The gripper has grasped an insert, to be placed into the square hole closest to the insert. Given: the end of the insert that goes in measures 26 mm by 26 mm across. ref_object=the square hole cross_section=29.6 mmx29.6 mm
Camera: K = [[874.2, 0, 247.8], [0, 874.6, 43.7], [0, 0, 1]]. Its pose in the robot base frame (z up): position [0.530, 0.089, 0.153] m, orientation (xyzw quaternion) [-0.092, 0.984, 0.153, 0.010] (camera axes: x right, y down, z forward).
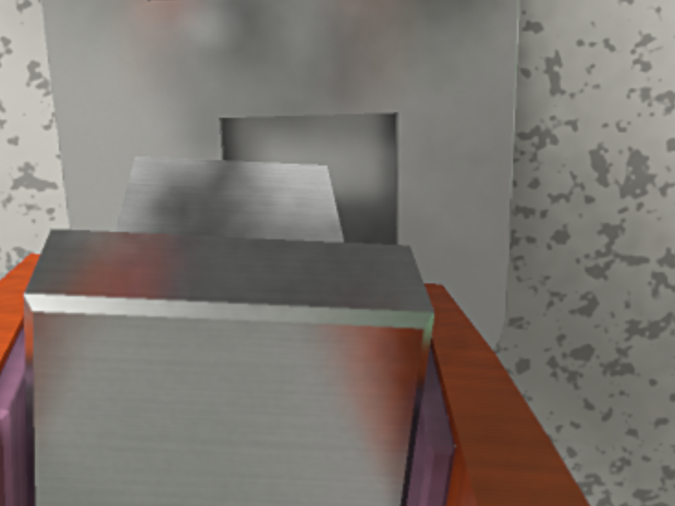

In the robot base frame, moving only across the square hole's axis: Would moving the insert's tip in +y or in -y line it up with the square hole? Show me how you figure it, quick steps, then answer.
Move right ≈ 12.7 mm, along [-0.99, -0.15, 0.00]
Move away from the camera ≈ 5.6 mm, along [-0.15, 0.99, 0.00]
y: 12.7 × -0.15 + 5.6 × 0.99 = 3.6 mm
=> +y
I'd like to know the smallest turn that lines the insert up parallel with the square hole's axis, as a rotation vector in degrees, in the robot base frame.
[-1, 3, 0]
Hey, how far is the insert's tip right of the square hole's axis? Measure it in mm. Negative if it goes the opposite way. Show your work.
Tip at (226, 243), square hole at (310, 195)
Gap along the axis ≈ 26.6 mm
Pushed straight in, it lands at (237, 162)
Its miss has a component of 74.3 px left
Scale that way ≈ 5.87 px/mm
Offset = 74.3 / 5.87 = 12.7 mm
=> -12.7
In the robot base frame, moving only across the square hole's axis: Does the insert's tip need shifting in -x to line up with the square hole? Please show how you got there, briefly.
Move right ≈ 12.7 mm, along [-0.99, -0.15, 0.00]
Move away from the camera ≈ 5.6 mm, along [-0.15, 0.99, 0.00]
x: 12.7 × -0.99 + 5.6 × -0.15 = -13.4 mm
=> Yes
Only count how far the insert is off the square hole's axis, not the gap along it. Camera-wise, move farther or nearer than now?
Farther
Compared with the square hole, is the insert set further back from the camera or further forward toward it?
Further forward
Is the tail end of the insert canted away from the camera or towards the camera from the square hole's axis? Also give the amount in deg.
Towards, 1 degree
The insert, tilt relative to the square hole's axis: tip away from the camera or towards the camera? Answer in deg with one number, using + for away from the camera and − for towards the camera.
1
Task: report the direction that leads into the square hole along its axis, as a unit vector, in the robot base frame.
[0.00, 0.00, -1.00]
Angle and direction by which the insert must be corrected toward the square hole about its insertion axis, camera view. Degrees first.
6° counterclockwise
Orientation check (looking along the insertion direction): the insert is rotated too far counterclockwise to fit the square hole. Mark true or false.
False
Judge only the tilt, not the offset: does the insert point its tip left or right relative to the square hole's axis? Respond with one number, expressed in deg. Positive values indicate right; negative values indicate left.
-3
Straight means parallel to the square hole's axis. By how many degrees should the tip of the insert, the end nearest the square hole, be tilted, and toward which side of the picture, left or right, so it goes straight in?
3° to the right
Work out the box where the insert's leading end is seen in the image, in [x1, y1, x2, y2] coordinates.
[137, 158, 321, 322]
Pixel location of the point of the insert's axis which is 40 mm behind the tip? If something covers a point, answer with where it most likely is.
(220, 453)
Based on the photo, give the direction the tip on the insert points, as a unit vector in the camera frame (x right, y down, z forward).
[-0.01, -0.29, 0.96]
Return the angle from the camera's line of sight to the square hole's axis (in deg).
27 degrees
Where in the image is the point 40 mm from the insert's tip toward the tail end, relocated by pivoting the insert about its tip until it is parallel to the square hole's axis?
(197, 456)
